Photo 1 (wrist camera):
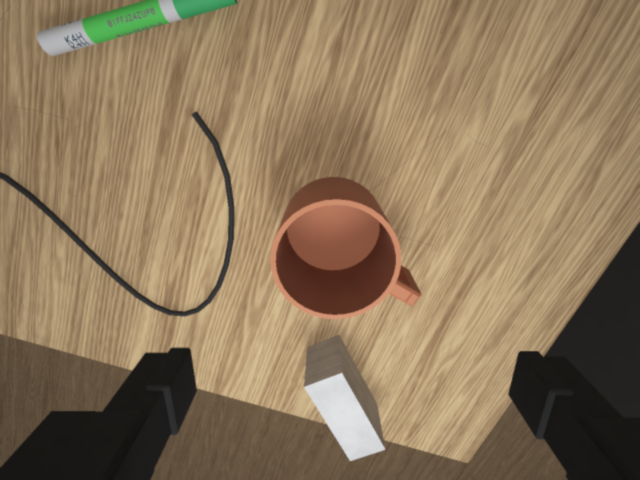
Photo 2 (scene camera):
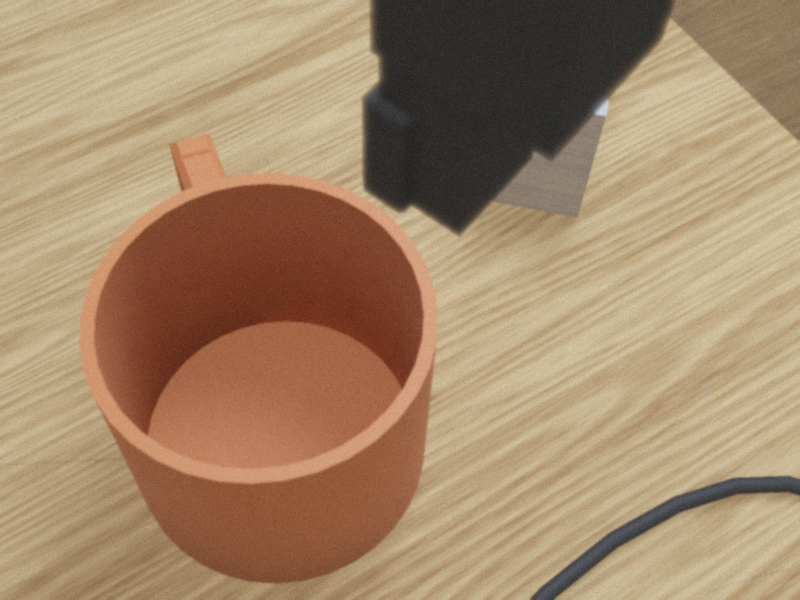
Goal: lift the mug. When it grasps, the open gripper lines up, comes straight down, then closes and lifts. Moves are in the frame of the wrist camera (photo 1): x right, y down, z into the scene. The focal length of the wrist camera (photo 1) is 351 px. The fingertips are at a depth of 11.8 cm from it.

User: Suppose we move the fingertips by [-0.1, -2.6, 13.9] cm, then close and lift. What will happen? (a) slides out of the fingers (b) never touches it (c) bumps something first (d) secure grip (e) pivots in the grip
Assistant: d
